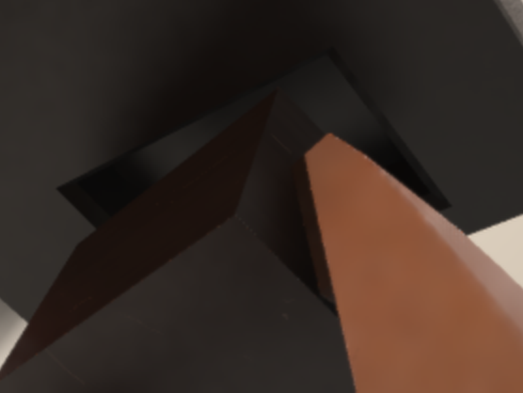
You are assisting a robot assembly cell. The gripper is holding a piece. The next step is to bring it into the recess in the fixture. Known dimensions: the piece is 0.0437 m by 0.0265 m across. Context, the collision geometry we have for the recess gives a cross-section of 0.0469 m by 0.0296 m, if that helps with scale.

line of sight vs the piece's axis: 42°
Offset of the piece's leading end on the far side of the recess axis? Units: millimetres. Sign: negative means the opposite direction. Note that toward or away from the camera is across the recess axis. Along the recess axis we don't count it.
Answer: -1.3
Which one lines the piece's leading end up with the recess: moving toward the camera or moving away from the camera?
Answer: away
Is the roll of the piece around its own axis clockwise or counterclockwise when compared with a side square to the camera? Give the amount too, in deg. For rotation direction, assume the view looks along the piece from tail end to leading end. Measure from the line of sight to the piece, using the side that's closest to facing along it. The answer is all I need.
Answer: clockwise, 30°
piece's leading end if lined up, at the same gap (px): (244, 245)
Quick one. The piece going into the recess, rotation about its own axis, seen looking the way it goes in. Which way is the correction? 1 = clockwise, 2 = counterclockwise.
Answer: 1
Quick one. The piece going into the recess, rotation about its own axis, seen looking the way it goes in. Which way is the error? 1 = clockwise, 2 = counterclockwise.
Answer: 2
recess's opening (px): (247, 197)
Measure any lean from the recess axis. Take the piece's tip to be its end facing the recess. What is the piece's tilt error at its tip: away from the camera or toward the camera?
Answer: The tip is off by 7° away from the camera.
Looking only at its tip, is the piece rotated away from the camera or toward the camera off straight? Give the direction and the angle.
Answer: Away from the camera, 7°
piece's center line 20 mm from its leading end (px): (196, 354)
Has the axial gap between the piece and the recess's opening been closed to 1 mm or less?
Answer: no
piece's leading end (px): (234, 237)
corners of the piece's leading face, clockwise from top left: (77, 244), (279, 86), (420, 229), (198, 362)
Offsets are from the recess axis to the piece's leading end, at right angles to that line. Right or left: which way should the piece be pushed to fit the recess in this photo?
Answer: It should be pushed to the right.
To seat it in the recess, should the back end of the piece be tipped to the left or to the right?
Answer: right
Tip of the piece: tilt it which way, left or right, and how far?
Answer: 9° to the left
